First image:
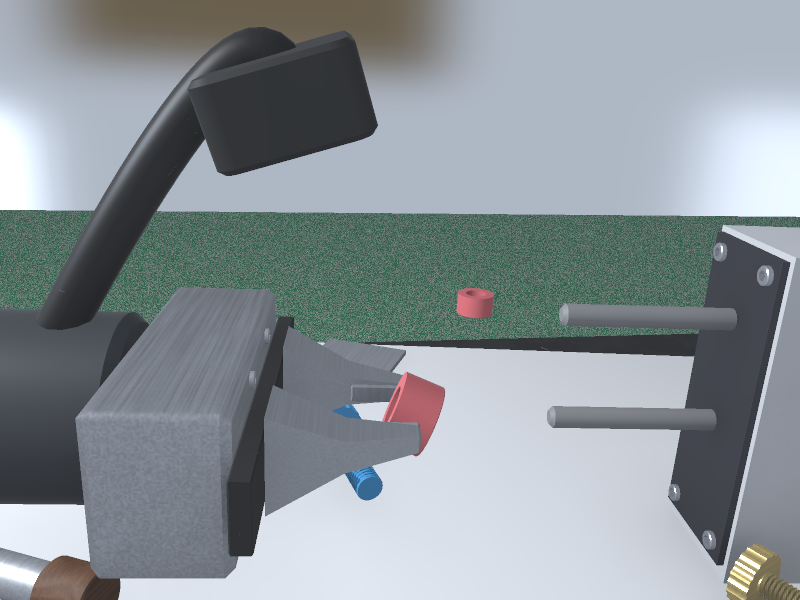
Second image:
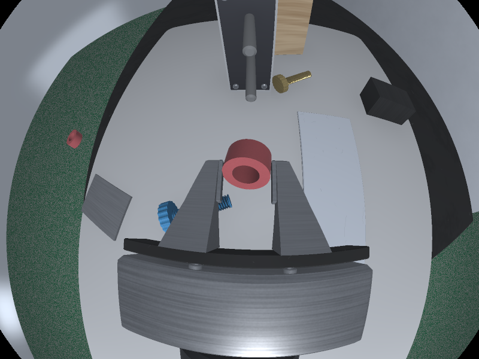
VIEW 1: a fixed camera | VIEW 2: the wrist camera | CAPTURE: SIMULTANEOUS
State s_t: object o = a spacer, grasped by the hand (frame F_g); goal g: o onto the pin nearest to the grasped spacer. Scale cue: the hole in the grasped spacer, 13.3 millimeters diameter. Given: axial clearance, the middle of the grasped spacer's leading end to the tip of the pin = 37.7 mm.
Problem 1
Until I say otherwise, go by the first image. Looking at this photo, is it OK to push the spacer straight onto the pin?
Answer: No. Tilt the spacer's back end 22° down in the image and 4° away from the camera, pivoting on its leading end. Shift the spacer 2.3 mm up in the image. Then guide it straight on.
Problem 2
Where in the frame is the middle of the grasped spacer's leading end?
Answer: [430, 421]
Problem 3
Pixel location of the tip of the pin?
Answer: [548, 416]
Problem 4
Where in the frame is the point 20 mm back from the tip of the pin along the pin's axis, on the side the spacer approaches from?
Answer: [486, 415]
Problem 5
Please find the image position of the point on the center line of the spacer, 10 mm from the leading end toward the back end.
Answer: [401, 409]
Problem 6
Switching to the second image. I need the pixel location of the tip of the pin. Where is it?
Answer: [250, 99]
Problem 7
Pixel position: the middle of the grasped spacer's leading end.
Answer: [249, 156]
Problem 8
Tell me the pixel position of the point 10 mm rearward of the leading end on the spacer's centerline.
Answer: [246, 170]
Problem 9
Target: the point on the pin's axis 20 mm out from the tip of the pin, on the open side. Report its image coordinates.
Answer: [250, 125]
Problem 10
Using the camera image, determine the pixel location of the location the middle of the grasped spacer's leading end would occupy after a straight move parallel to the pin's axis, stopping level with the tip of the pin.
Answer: [250, 102]
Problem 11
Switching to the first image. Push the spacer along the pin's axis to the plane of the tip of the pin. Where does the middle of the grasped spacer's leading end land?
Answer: [547, 423]
